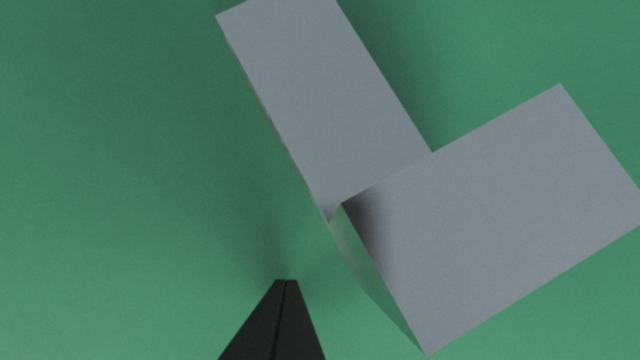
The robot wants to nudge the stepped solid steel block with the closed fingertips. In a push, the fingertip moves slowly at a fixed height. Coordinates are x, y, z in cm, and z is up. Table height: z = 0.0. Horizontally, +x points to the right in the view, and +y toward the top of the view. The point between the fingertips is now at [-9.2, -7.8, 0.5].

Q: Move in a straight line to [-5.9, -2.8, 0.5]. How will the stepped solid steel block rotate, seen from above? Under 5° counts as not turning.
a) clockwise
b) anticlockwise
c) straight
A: b

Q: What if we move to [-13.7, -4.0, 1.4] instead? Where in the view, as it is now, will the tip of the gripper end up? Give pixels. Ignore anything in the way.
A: [148, 181]
